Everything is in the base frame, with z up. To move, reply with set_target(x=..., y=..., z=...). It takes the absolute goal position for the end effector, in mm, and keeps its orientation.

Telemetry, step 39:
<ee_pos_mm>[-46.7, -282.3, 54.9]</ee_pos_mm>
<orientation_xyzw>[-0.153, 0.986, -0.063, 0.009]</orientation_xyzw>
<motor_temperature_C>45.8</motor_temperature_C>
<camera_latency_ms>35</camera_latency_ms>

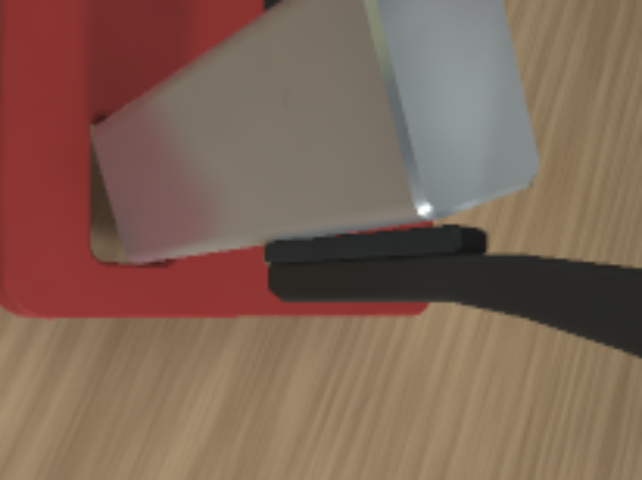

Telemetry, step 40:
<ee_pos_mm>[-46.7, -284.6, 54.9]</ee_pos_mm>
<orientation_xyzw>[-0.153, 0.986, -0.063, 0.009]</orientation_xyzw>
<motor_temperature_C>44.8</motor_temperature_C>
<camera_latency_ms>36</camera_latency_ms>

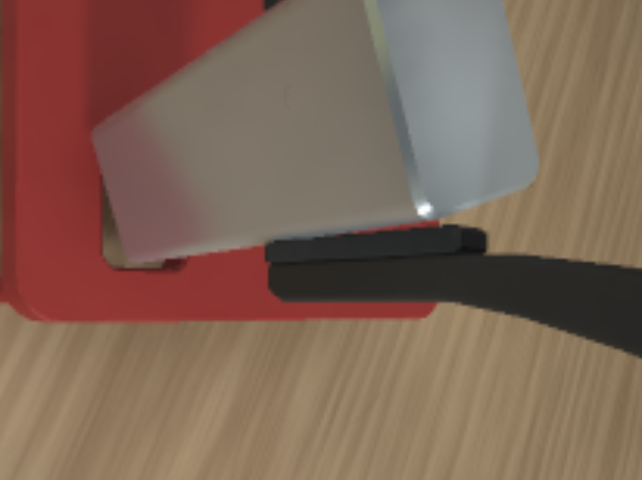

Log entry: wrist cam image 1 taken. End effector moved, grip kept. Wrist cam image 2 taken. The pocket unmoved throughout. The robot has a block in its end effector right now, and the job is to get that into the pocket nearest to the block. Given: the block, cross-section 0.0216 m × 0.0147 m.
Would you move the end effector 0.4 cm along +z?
set_target(x=-46.7, y=-284.6, z=58.9)

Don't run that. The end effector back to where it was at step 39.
set_target(x=-46.7, y=-282.3, z=54.9)
